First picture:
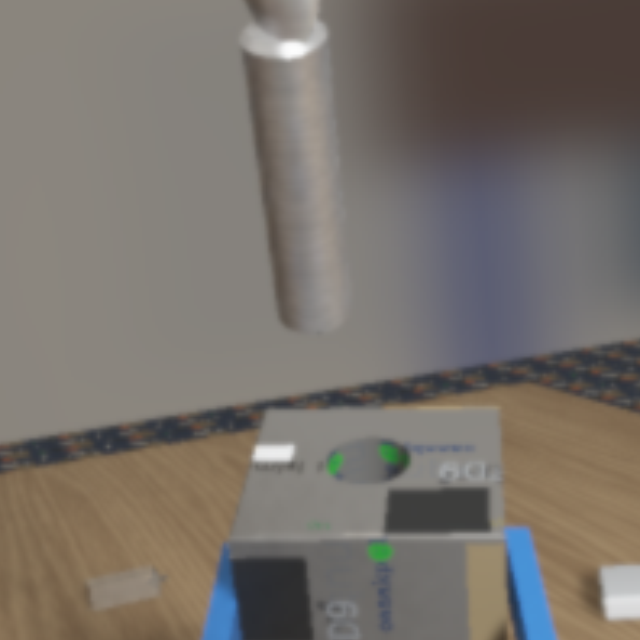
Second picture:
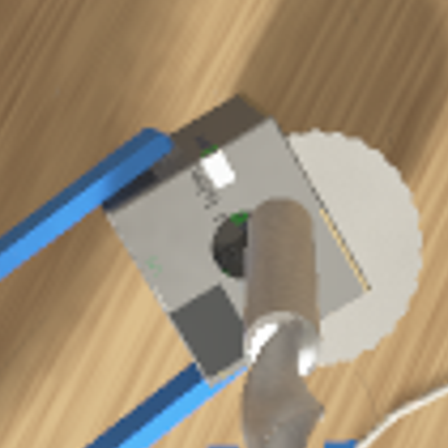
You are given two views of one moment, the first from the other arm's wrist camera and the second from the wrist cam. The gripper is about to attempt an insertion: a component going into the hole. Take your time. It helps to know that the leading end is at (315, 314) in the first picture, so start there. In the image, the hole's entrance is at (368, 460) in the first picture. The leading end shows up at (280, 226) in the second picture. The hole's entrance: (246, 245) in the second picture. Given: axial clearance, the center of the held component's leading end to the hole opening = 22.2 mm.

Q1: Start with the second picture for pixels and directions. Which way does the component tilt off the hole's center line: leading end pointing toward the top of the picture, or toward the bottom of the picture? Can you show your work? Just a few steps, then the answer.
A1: Leading end at (280, 226)
50 mm back along its center line: (282, 357)
If it were straight, that would be at (357, 308)
The difference has a component of 47.8 px toward the bottom of the picture
At about 6.85 px/mm, that's 47.8 / 6.85 = 7.0 mm
Its back end leans asin(7.0 / 50) = 8° that way, so its leading end points toward the top of the picture
Final answer: Up
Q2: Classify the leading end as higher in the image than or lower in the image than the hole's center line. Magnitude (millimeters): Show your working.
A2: Leading end at (280, 226), hole at (246, 245)
Gap along the axis ≈ 22.2 mm
Pushed straight in, it lands at (254, 198)
Its miss has a component of 46.9 px toward the top of the picture
Scale that way ≈ 5.32 px/mm
Offset = 46.9 / 5.32 = 8.8 mm
Final answer: 8.8 mm higher
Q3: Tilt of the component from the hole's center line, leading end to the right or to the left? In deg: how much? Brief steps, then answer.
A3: Leading end at (280, 226)
50 mm back along its center line: (282, 357)
If it were straight, that would be at (357, 308)
The difference has a component of 72.4 px to the left
At about 6.9 px/mm, that's 72.4 / 6.9 = 10.5 mm
Its back end leans asin(10.5 / 50) = 12° that way, so its leading end points to the right
Final answer: 12° right
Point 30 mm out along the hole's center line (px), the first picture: (355, 281)
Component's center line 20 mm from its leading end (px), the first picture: (303, 206)
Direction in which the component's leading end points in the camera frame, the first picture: [0.06, 0.80, 0.60]
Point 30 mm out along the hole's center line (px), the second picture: (282, 289)
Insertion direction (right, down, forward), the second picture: [-0.20, -0.15, 0.97]
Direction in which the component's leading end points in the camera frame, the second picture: [0.02, -0.28, 0.96]
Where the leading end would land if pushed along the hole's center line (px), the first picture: (326, 441)
